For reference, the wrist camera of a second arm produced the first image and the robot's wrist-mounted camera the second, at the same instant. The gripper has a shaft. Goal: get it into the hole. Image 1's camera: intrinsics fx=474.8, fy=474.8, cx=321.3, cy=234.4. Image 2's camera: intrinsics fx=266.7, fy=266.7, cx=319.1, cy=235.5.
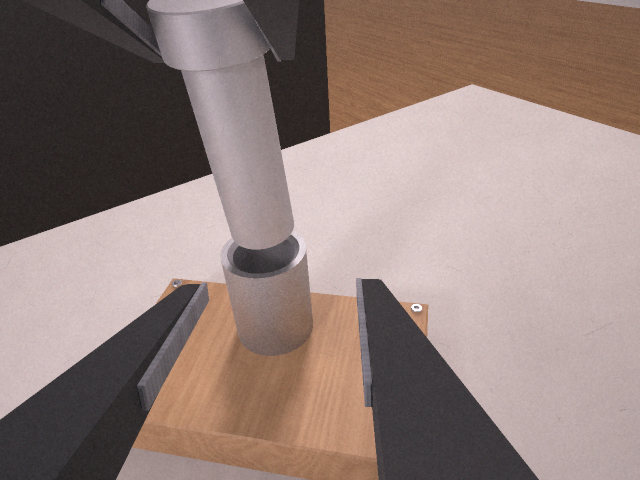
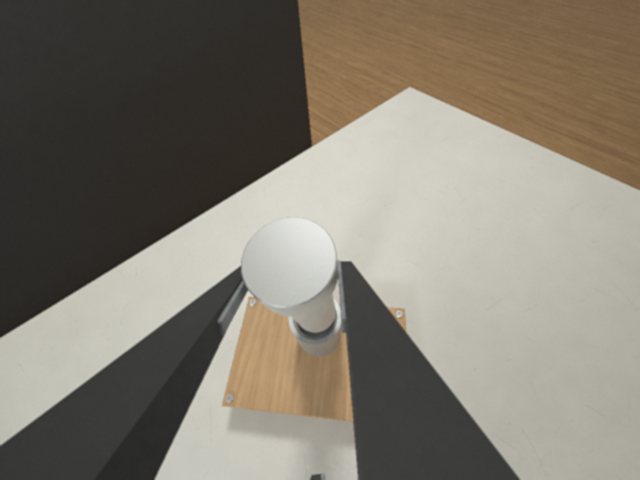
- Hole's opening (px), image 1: (263, 250)
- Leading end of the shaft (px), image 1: (262, 227)
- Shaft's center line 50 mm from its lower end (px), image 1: (235, 113)
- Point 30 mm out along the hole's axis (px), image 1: (253, 187)
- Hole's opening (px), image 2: (314, 316)
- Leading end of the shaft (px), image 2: (315, 311)
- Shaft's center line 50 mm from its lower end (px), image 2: (303, 288)
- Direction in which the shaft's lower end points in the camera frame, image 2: [0.10, 0.46, 0.88]
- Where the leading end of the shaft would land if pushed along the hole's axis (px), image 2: (316, 316)
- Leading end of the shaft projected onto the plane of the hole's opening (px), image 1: (266, 250)
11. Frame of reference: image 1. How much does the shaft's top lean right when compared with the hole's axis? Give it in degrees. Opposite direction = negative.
-4
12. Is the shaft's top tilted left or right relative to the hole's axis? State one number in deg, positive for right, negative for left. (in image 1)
-4
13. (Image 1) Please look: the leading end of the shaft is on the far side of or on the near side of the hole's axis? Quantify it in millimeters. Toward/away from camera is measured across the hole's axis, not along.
Near side, 0.4 mm
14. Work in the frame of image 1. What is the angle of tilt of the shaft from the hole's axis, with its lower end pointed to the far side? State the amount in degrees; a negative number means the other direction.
+5
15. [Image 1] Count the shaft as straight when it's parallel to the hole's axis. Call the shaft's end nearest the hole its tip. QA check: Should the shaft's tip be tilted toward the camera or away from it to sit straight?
The tip should be tilted 5° toward the camera.
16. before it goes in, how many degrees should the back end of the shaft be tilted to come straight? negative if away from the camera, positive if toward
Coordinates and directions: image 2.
-5°
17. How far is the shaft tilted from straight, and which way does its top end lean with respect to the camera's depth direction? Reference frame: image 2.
5 degrees, top end toward the camera
